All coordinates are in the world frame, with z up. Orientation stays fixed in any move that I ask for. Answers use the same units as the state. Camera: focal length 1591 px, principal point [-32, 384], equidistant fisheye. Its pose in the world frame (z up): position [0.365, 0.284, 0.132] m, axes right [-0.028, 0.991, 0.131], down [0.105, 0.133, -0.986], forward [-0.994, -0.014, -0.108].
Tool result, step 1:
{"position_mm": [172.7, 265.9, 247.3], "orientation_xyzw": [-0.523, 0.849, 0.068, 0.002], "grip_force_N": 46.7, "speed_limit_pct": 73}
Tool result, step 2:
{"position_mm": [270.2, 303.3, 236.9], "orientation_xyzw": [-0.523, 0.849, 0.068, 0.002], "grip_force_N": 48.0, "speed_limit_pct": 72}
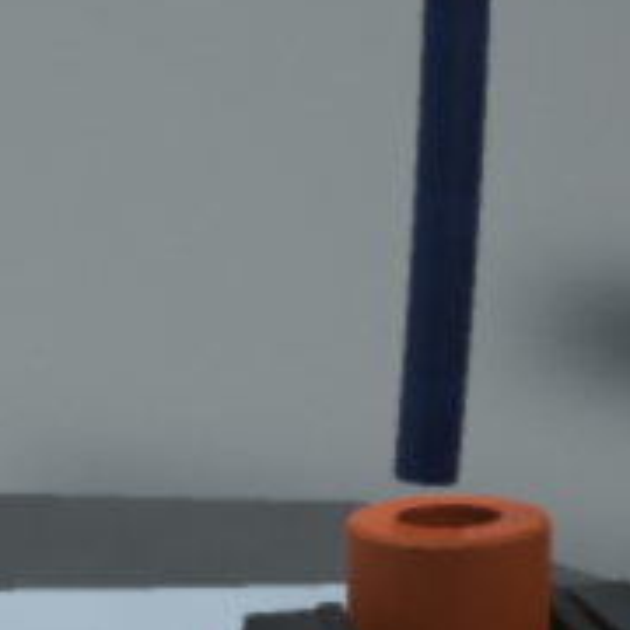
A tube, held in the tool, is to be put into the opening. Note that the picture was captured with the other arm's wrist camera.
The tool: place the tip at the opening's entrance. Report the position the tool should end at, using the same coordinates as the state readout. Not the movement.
[271.8, 304.8, 234.9]
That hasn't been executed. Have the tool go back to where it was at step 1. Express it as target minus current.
[-97.5, -37.4, 10.4]
